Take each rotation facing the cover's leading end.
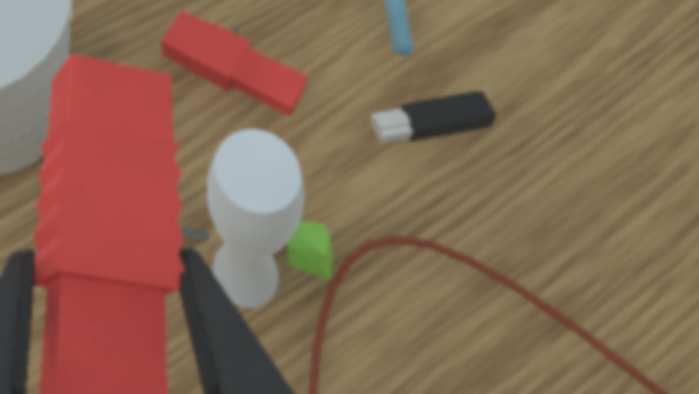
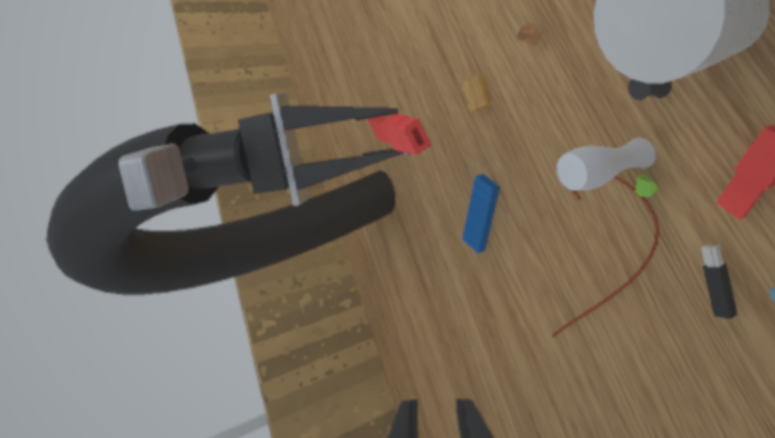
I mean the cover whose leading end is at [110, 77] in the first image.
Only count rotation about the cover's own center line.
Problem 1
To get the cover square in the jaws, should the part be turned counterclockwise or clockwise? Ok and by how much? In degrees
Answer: clockwise, 18.7°
